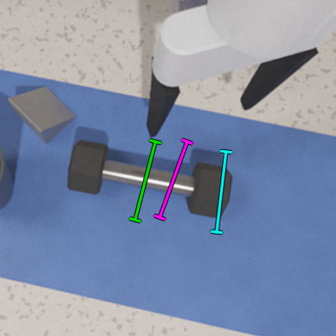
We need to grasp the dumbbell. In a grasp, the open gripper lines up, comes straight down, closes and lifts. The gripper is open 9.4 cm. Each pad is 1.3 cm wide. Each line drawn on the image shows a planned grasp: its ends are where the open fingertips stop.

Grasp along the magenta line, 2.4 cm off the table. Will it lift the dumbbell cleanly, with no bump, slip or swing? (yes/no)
no
